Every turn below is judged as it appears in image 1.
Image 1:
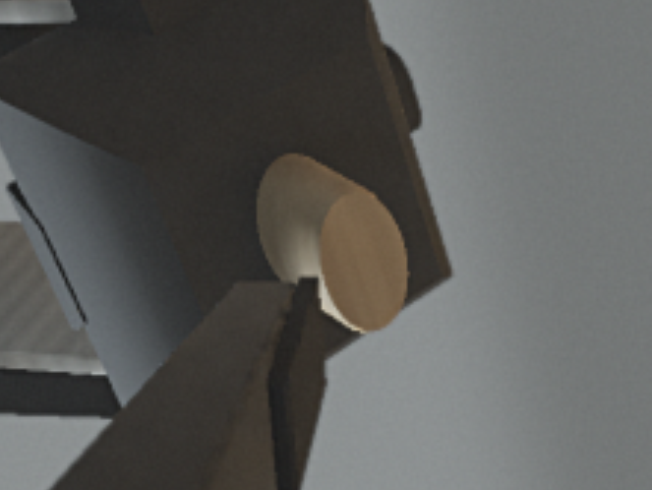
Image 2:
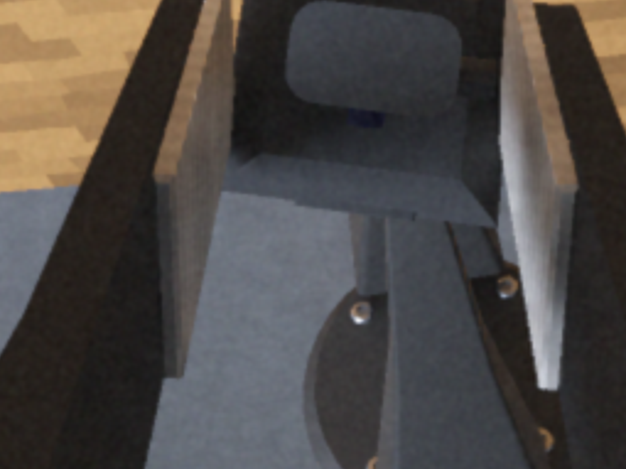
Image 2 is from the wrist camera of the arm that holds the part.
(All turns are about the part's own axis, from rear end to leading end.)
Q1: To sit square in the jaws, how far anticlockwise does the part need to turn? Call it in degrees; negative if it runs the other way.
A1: -5.9

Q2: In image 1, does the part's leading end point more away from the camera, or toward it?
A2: Toward

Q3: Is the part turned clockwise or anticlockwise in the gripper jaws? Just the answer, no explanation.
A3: Anticlockwise
